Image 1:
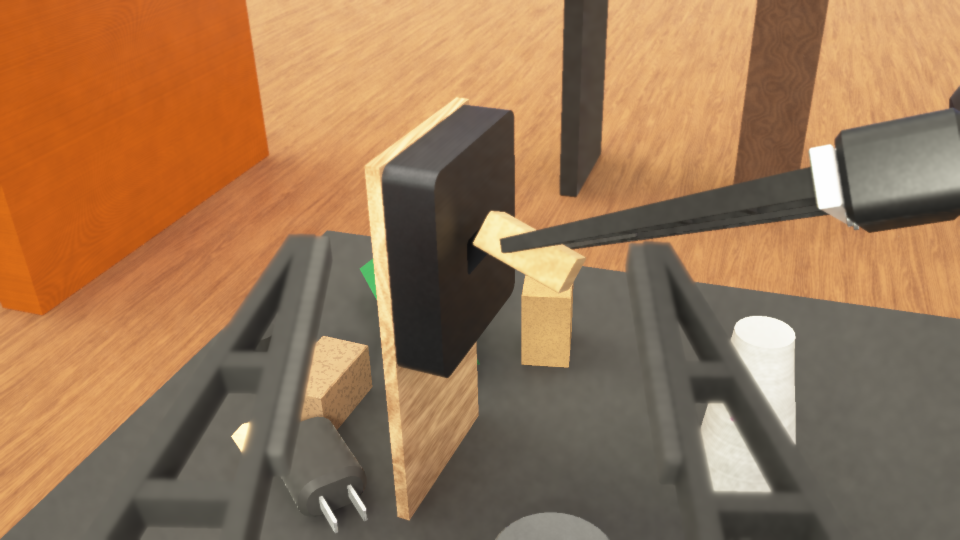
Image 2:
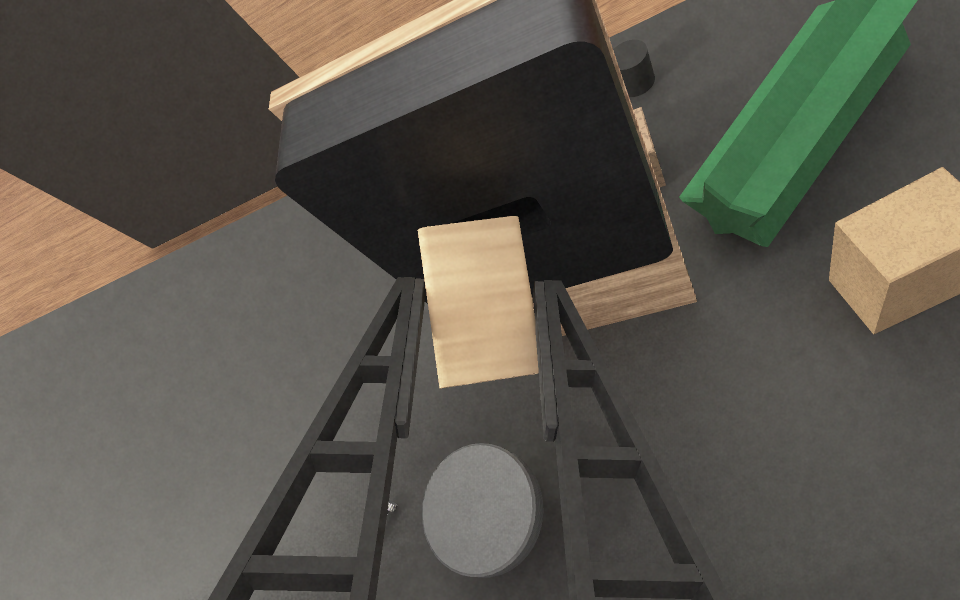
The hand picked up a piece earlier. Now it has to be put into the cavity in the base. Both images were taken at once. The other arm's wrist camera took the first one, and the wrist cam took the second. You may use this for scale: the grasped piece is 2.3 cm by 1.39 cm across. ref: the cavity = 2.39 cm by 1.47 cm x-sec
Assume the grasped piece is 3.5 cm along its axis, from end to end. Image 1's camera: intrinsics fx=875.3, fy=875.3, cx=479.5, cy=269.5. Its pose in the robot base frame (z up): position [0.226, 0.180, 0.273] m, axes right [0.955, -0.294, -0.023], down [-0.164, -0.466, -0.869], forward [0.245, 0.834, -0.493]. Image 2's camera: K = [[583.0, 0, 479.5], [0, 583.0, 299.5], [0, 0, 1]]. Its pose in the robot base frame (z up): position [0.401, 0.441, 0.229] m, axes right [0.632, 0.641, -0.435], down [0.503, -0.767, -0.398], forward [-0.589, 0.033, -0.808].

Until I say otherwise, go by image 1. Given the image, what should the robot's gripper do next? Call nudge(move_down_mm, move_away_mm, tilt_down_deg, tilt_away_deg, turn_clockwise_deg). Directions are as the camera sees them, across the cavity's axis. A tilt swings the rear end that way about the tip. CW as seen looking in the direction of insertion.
nudge(6.9, 8.6, -19, -6, -27)
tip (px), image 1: (489, 228)
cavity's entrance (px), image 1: (479, 245)
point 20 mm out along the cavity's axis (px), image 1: (529, 254)
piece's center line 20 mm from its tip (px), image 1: (536, 254)
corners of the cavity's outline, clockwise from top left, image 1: (491, 214), (492, 248), (467, 276), (466, 241)
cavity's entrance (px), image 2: (499, 226)
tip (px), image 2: (467, 229)
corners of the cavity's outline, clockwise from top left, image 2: (443, 225), (532, 194), (553, 226), (469, 253)
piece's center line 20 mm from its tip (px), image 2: (480, 313)
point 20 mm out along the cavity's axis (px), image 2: (506, 295)
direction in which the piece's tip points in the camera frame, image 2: [-0.15, -0.98, 0.15]
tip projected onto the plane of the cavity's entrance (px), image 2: (466, 209)
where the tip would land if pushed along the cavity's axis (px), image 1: (474, 225)
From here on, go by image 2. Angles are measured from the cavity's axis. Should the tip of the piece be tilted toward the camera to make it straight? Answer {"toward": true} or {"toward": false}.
{"toward": false}
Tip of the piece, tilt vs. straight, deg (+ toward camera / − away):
20°
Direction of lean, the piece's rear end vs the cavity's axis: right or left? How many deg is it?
4° right
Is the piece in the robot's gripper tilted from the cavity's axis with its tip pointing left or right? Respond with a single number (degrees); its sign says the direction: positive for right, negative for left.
-4
